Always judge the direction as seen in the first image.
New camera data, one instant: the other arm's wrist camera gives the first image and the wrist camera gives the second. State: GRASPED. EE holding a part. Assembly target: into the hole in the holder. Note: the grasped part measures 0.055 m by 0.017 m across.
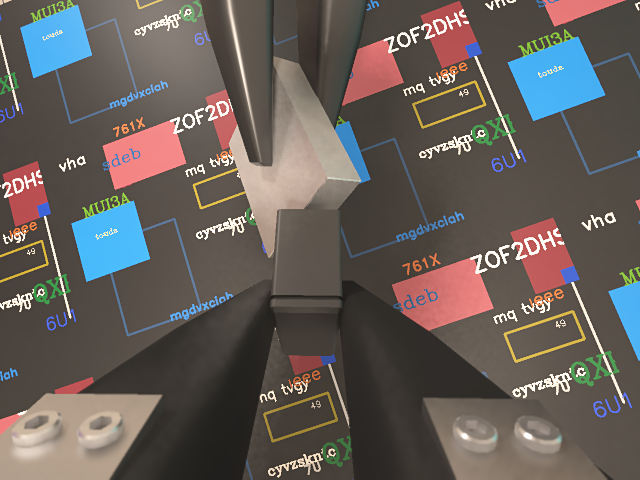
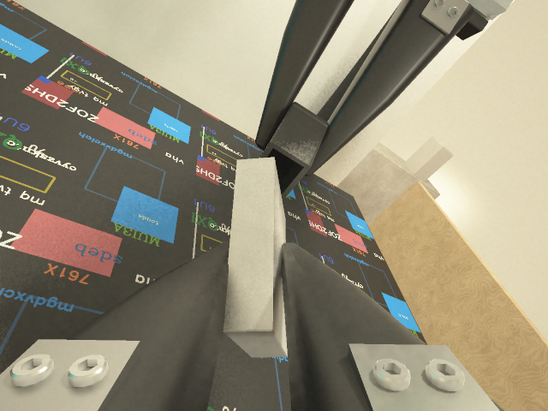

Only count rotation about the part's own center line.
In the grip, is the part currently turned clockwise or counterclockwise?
clockwise

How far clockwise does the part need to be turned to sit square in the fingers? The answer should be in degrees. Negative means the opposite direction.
-8
